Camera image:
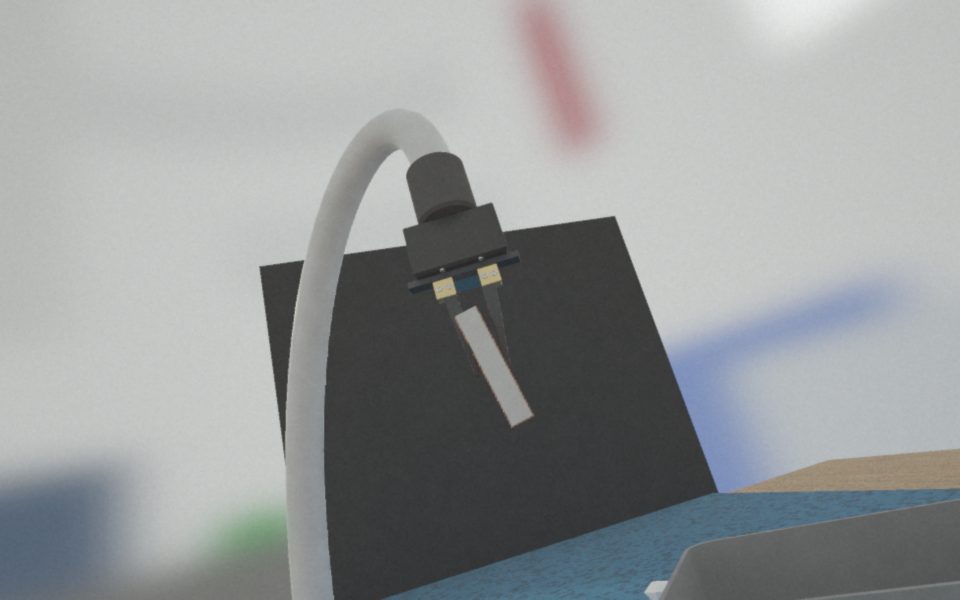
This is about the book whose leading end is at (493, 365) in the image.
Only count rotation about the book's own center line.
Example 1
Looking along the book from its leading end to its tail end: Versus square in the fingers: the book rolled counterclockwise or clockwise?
counterclockwise
